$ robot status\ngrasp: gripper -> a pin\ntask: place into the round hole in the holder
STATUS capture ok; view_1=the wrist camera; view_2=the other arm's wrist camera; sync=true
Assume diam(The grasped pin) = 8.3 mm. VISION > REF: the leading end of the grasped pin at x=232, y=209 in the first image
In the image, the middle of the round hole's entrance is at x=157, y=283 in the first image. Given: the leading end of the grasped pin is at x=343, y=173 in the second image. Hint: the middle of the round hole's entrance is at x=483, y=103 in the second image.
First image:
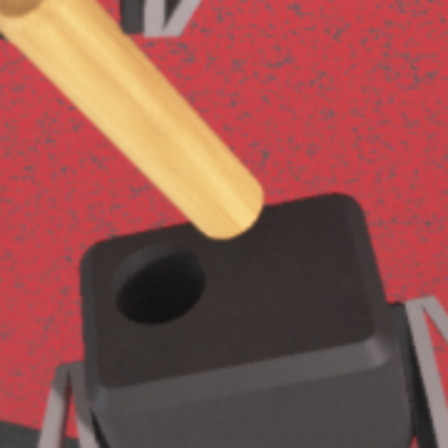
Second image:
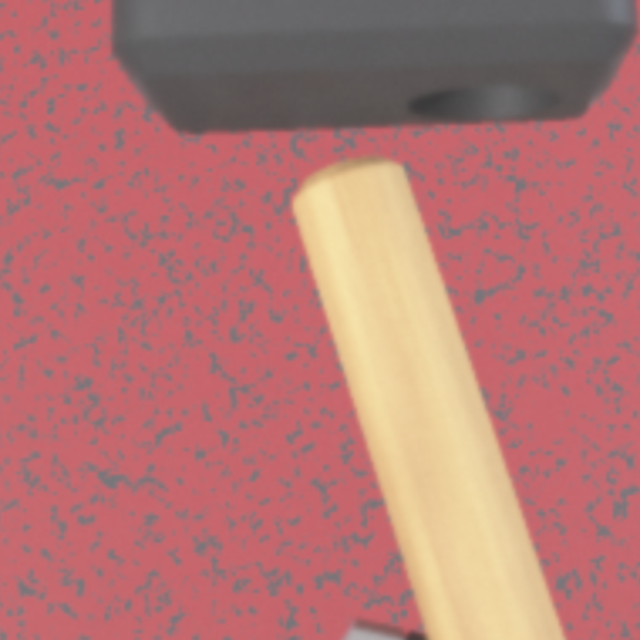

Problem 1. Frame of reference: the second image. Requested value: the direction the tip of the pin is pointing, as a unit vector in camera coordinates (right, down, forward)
[-0.31, -0.88, 0.36]
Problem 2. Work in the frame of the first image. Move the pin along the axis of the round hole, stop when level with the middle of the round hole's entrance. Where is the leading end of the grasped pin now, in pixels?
x=238, y=228
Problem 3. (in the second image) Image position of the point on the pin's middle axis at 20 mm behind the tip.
x=434, y=448
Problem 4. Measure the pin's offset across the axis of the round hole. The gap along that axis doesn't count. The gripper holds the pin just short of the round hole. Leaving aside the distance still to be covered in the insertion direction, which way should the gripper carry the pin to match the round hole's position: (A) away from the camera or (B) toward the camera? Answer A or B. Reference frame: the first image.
B
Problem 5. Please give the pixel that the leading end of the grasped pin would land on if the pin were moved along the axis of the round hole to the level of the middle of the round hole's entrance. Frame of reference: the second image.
x=342, y=123
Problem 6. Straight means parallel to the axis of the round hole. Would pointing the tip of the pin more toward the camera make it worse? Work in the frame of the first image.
No
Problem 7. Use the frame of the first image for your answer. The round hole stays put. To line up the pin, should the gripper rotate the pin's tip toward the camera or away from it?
Rotate the tip 3° toward the camera.
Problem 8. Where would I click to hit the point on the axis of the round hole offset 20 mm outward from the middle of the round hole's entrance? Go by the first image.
x=113, y=168
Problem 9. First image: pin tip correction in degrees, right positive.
-17
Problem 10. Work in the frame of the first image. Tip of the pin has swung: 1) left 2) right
2
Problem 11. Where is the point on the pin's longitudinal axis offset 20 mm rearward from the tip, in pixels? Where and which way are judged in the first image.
x=146, y=118
